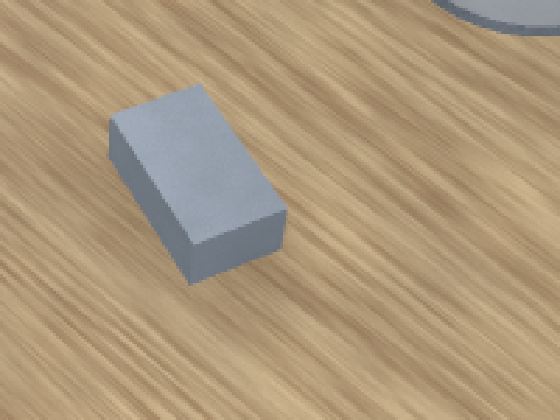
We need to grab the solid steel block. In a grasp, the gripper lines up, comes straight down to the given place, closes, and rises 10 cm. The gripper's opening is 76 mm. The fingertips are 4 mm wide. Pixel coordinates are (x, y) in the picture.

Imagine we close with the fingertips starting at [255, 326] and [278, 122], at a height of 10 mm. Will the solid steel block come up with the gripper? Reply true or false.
false
